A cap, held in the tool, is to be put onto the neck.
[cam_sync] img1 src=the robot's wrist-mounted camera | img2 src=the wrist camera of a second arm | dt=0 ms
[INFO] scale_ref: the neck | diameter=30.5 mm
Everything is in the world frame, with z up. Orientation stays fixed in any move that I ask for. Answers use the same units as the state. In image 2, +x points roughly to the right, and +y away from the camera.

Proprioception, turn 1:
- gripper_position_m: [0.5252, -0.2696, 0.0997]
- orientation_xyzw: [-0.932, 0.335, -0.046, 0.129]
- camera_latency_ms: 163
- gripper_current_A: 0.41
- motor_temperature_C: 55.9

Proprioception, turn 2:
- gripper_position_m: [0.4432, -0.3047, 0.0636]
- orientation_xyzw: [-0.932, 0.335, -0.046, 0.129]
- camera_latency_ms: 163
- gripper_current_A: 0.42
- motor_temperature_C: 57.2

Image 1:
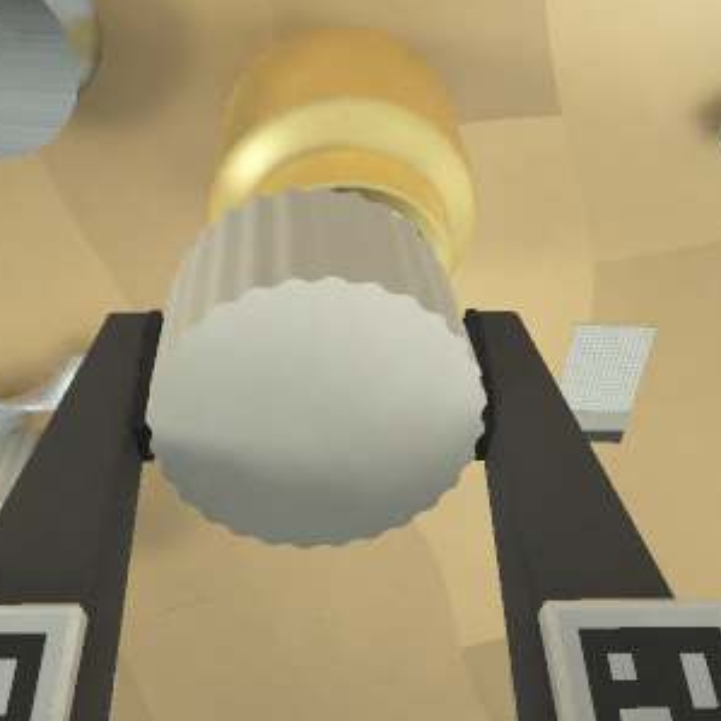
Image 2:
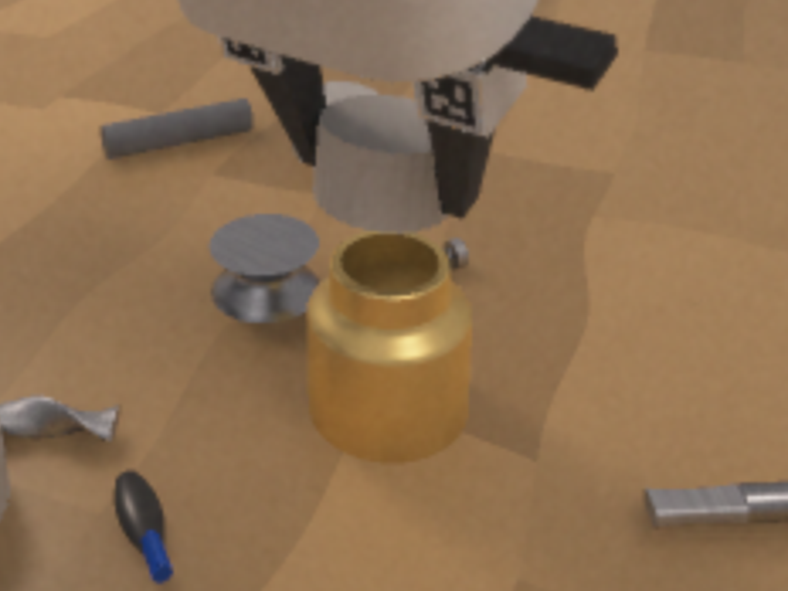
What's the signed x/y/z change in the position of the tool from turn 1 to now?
[-0.0820, -0.0351, -0.0361]

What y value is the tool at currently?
-0.3047
